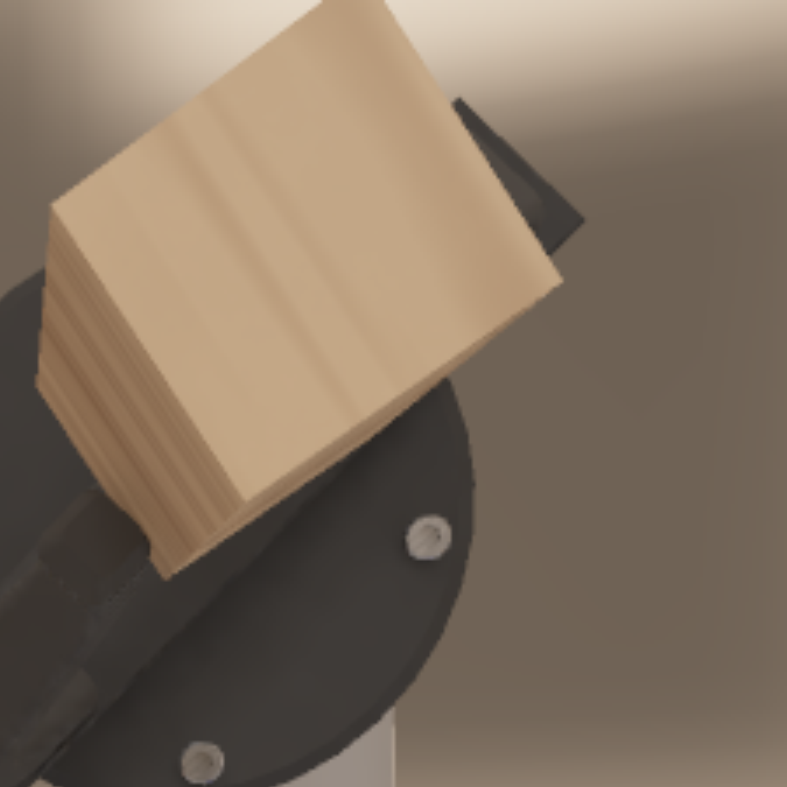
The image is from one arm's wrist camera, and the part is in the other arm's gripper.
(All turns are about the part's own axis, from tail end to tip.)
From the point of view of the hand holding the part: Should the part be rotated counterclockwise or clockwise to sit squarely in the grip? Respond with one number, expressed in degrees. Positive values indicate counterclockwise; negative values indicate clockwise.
-12
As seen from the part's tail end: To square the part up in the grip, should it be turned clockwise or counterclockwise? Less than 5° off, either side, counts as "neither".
Clockwise
